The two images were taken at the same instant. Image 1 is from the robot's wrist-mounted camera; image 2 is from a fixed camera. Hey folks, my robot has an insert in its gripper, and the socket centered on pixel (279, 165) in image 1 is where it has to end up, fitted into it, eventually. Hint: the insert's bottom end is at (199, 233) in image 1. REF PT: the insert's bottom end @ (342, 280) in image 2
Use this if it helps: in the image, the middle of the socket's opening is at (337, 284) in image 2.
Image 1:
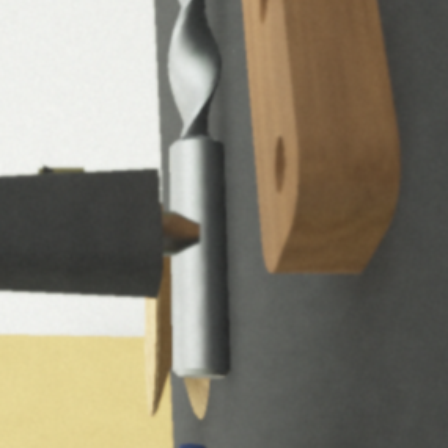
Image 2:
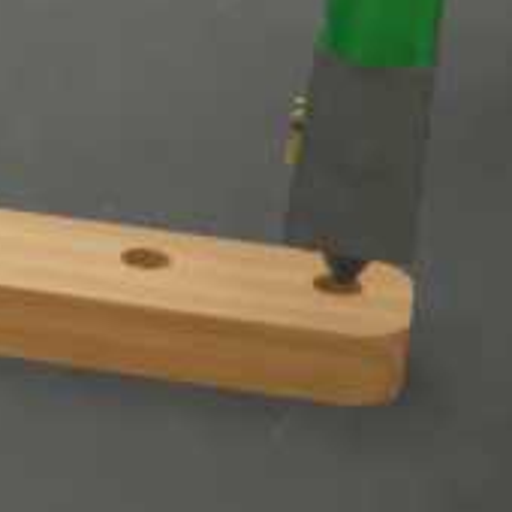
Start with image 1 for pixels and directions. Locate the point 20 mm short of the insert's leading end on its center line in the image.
(43, 233)
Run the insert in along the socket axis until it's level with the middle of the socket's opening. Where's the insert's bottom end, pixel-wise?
(259, 233)
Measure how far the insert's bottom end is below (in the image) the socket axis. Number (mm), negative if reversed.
8.2
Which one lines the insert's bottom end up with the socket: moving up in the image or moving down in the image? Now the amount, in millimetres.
up, 8.2 mm
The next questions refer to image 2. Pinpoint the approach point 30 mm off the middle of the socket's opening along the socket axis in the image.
(366, 61)
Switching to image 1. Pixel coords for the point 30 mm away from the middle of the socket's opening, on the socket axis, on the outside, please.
(14, 171)
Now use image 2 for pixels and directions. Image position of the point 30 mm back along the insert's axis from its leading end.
(378, 41)
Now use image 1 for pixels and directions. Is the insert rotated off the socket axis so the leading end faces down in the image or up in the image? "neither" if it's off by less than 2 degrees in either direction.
neither
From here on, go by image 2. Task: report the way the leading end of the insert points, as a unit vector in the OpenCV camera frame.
[-0.09, 0.93, 0.34]
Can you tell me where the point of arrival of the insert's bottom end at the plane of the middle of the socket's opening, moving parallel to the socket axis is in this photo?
(335, 336)
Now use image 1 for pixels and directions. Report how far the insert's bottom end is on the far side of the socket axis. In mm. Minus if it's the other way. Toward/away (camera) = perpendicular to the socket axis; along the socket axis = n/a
13.2
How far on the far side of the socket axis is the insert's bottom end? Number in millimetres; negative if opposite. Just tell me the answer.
13.2
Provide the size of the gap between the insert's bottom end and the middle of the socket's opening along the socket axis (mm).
7.4 mm
